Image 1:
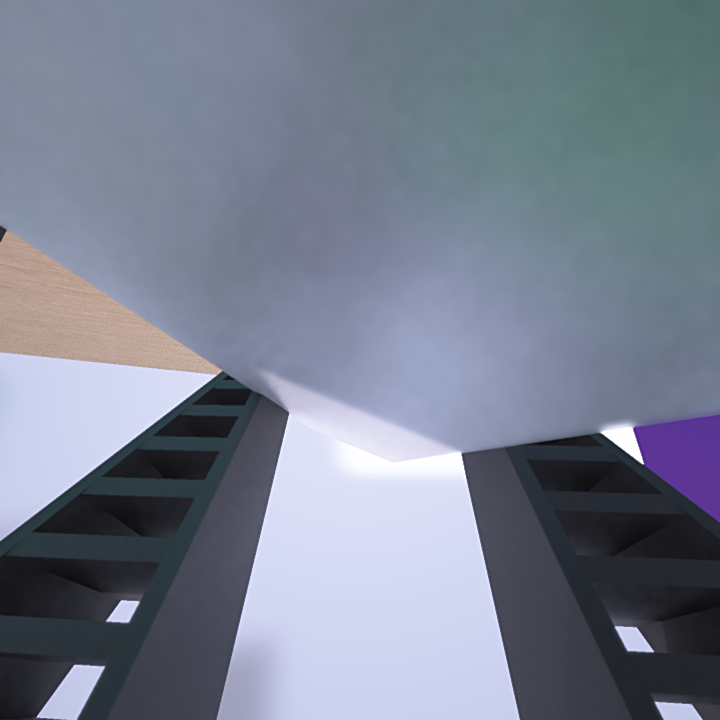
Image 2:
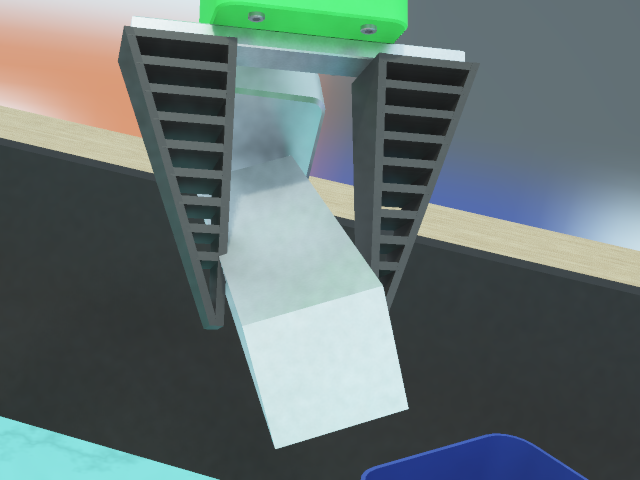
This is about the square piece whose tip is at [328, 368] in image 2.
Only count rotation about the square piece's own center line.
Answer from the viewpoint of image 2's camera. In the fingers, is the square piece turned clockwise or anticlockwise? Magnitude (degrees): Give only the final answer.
Anticlockwise, 20°

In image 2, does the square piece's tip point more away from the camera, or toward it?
Toward
